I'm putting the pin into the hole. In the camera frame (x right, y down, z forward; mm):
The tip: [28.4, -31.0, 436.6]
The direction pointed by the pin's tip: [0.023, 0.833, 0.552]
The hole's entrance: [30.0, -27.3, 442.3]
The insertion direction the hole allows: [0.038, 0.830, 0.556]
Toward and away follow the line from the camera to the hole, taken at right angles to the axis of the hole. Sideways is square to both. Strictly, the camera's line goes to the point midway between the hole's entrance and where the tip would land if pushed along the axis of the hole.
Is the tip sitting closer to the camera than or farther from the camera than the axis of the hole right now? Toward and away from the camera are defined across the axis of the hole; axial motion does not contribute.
Closer
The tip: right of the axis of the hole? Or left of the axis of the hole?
Left
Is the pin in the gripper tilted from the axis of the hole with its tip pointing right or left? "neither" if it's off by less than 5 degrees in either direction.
neither
